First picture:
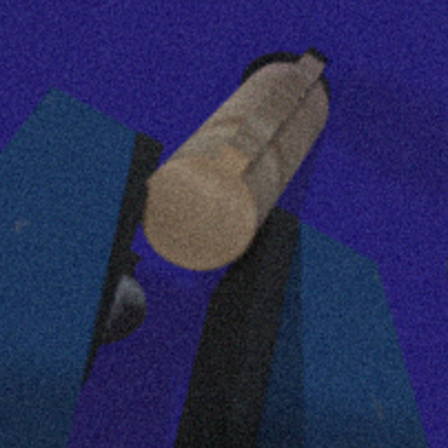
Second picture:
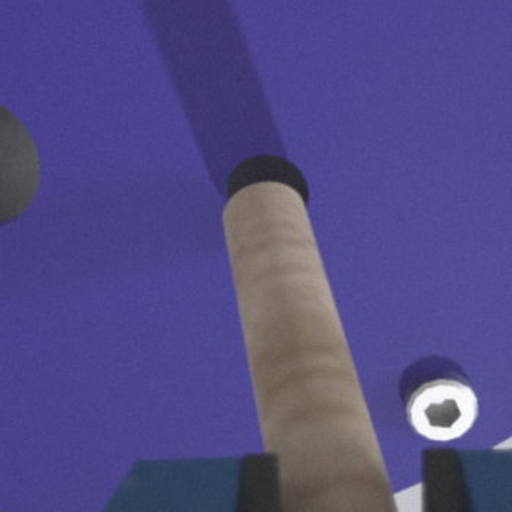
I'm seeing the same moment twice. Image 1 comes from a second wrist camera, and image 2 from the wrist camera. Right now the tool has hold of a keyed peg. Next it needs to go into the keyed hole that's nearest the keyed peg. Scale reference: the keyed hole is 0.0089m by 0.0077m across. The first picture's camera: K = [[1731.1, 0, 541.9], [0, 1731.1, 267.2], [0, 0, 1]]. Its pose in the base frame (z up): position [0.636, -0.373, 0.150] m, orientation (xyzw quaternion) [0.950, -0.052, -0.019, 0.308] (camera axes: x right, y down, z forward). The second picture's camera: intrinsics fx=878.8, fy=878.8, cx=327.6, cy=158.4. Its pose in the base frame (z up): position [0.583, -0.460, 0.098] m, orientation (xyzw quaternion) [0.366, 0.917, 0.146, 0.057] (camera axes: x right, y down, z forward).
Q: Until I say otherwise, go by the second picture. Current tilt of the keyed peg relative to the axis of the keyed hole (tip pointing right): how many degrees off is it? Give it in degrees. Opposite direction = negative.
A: -15
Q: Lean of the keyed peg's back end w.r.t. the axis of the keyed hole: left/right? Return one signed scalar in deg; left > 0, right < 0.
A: -15
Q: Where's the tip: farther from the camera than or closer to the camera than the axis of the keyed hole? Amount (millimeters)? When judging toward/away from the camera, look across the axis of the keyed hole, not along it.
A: Farther, 1 mm
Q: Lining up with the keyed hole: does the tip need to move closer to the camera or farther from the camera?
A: Closer
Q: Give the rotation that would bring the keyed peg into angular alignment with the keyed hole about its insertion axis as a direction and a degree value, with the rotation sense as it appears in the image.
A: clockwise 9 deg
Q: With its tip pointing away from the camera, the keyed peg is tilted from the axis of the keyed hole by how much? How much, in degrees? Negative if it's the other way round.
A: -14
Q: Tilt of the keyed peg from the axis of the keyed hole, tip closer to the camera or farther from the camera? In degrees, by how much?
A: Closer, 14°
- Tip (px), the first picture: [285, 105]
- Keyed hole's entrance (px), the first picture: [285, 91]
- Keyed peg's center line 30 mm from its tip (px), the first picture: [221, 184]
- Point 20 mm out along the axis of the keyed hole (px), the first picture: [252, 225]
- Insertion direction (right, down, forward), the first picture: [0.00, -0.59, 0.81]
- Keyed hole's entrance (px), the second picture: [266, 194]
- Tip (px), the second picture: [263, 214]
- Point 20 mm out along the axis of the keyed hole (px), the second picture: [247, 295]
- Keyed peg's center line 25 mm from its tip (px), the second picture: [321, 450]
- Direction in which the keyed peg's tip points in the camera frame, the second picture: [-0.21, -0.56, 0.80]
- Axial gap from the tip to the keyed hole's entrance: 3 mm
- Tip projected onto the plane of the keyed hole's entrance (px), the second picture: [266, 201]
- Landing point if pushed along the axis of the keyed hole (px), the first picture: [289, 86]
